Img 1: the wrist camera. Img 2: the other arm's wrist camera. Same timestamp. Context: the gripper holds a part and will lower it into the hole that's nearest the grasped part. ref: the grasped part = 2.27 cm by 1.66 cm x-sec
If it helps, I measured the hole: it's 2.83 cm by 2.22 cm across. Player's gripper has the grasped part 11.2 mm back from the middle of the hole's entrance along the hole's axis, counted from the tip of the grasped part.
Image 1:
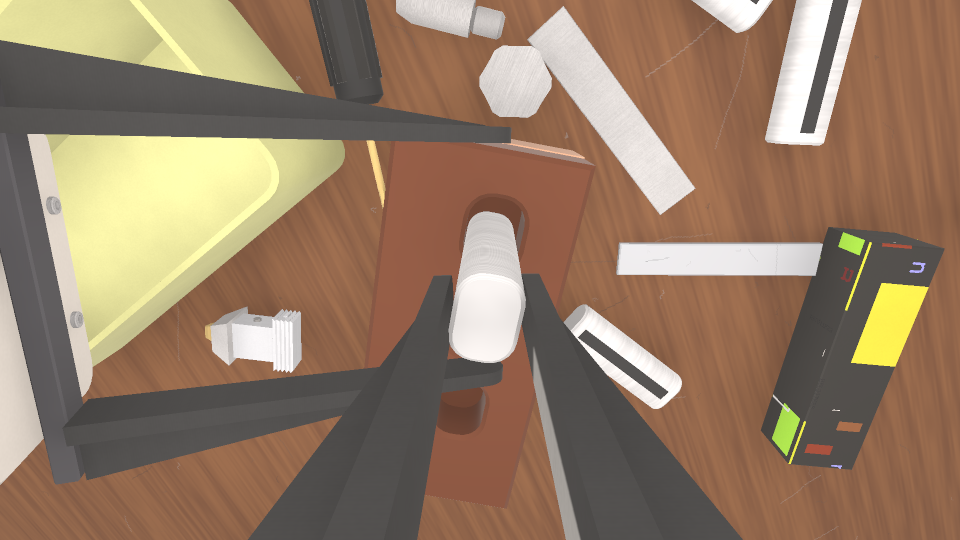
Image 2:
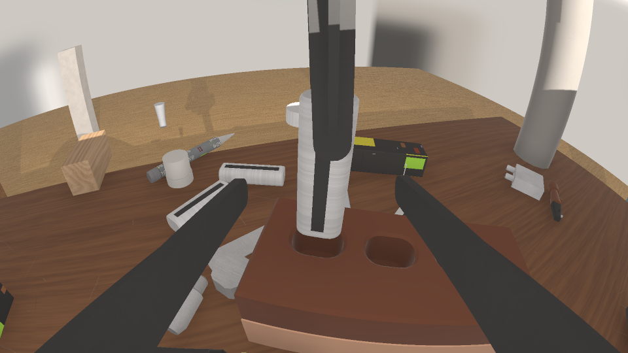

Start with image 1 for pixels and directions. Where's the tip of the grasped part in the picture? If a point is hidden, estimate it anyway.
(487, 242)

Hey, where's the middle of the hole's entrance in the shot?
(493, 234)

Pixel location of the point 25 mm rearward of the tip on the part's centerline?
(487, 263)

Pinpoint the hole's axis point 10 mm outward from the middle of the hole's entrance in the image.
(494, 241)

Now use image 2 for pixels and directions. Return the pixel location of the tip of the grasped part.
(319, 227)

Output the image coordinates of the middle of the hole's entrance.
(318, 239)

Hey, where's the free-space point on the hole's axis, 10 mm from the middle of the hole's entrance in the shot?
(319, 225)

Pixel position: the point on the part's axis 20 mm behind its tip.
(321, 196)

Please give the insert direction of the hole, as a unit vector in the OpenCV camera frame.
[-0.05, 0.83, 0.56]

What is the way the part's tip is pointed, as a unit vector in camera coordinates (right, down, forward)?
[-0.05, 0.83, 0.56]

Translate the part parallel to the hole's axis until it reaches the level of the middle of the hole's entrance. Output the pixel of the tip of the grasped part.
(317, 241)

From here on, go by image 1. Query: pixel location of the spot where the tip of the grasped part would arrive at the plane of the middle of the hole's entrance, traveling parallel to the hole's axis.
(488, 234)

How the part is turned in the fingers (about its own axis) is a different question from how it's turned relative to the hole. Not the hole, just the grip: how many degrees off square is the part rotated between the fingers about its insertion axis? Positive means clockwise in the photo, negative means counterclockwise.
11.7°

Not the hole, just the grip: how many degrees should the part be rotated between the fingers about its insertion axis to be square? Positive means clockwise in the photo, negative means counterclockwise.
-11.7°

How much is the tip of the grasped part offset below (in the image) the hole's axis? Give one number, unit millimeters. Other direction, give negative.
-0.2
